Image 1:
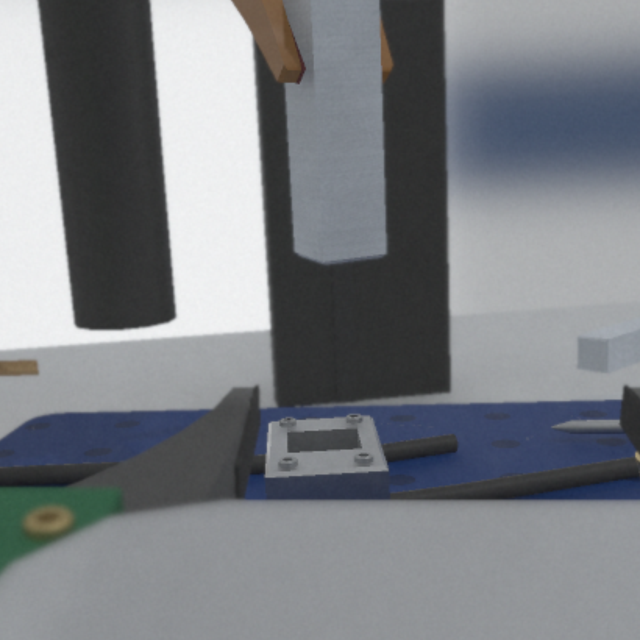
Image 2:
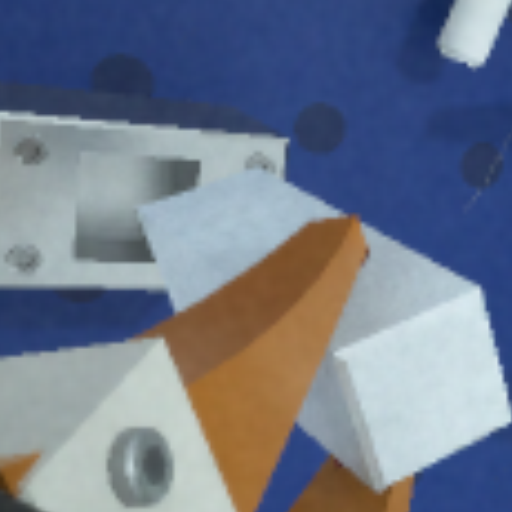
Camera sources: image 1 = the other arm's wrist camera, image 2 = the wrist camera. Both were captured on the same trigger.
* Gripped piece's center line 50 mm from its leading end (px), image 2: (375, 352)
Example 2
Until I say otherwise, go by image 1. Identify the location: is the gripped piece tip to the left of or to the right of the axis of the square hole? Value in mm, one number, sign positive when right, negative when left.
6
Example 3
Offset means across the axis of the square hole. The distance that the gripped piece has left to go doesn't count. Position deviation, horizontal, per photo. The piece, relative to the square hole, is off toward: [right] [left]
Right
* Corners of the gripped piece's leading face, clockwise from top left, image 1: (299, 255), (353, 249), (381, 257), (325, 264)
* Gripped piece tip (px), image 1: (340, 256)
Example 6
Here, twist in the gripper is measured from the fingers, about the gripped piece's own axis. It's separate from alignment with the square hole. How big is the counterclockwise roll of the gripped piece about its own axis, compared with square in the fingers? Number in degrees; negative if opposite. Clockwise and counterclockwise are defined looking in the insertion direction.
0
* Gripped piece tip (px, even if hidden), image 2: (215, 241)
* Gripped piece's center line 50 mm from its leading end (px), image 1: (330, 42)
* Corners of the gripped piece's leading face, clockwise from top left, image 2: (142, 210), (251, 173), (282, 268), (180, 308)
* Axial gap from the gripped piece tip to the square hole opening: 47 mm
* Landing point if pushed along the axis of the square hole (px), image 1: (347, 438)
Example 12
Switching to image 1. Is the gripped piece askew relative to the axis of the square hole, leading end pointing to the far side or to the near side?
Far side
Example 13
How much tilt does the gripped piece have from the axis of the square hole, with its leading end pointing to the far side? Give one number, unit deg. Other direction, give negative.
4
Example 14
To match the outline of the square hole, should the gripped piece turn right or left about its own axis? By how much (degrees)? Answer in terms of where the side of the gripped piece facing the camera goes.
Left, 23°
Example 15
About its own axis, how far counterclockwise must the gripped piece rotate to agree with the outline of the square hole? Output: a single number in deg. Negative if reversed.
-23
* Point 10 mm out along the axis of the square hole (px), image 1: (321, 402)
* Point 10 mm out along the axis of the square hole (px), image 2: (152, 223)
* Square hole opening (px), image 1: (323, 440)
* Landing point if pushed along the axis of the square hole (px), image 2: (137, 173)
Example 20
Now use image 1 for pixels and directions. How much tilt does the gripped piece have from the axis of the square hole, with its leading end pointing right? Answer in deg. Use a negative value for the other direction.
0
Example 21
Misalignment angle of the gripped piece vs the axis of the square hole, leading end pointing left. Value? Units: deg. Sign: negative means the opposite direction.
0
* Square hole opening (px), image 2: (138, 209)
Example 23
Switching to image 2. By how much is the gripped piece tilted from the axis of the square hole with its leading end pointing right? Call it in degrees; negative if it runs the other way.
-4
